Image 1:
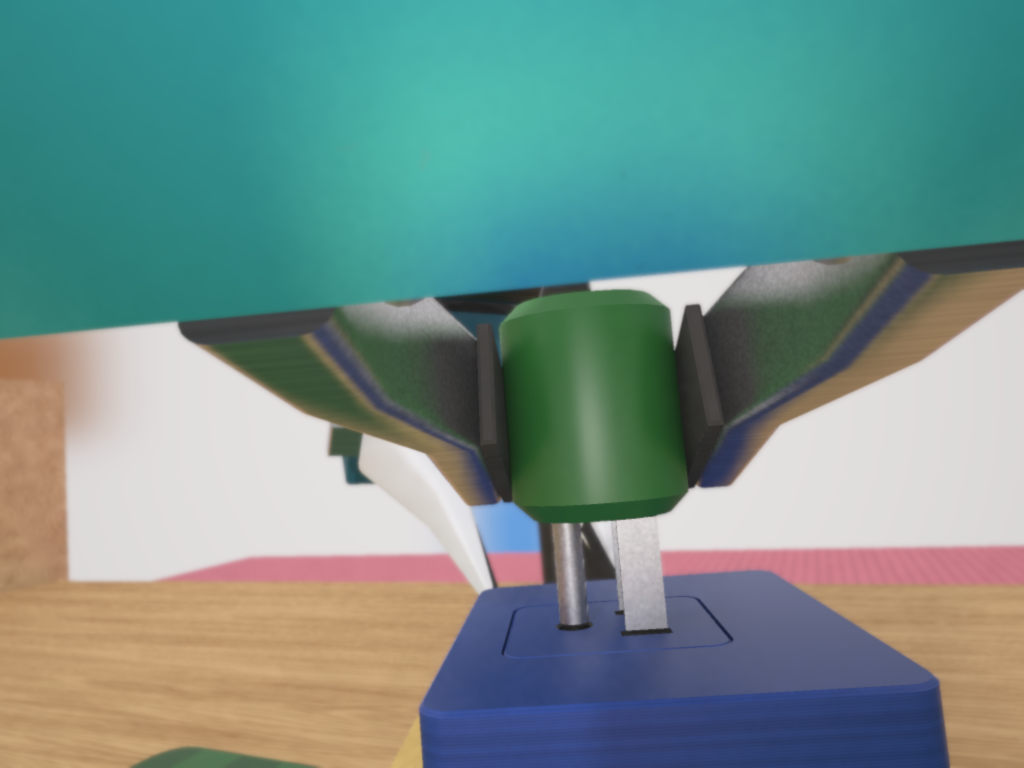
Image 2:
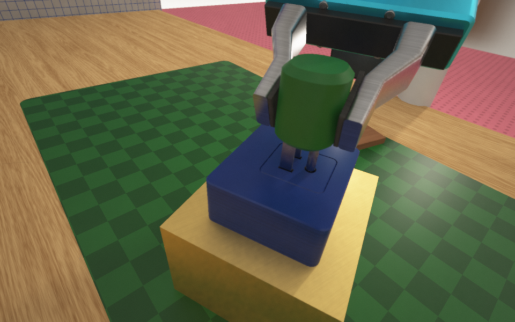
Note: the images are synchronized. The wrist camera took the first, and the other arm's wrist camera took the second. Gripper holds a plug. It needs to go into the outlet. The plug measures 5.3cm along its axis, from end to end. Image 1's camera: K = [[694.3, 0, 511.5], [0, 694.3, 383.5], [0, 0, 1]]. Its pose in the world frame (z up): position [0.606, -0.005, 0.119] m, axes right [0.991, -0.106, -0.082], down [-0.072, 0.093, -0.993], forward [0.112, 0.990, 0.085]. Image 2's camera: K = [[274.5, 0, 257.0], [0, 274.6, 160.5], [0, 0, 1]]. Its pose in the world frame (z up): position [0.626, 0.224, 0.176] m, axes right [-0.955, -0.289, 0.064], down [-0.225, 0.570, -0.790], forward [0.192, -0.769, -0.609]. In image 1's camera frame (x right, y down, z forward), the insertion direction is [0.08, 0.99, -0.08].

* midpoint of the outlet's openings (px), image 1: [610, 623]
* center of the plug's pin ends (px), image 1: [610, 621]
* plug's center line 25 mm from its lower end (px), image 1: [596, 468]
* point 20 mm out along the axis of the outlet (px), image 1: [598, 500]
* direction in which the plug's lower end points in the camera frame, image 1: [0.08, 0.99, -0.08]
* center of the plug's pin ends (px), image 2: [299, 165]
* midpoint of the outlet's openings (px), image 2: [299, 165]
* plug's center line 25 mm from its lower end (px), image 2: [307, 123]
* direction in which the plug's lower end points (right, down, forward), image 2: [-0.06, 0.79, 0.61]
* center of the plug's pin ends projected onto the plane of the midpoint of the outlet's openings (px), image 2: [299, 165]
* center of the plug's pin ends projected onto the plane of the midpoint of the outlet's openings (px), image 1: [610, 622]
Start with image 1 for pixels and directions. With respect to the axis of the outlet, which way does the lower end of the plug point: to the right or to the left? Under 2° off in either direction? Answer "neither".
neither
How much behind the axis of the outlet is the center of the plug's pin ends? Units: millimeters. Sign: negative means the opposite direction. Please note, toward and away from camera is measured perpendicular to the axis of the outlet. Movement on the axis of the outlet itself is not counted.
0.3
